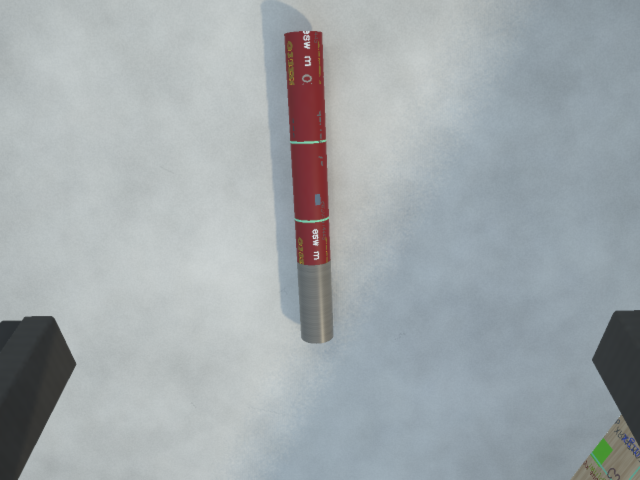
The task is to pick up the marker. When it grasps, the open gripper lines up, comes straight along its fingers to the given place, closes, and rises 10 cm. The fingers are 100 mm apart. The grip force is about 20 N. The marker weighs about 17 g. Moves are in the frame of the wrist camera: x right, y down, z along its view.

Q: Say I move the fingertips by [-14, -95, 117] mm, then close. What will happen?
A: It's held firmly, and lifts cleanly.
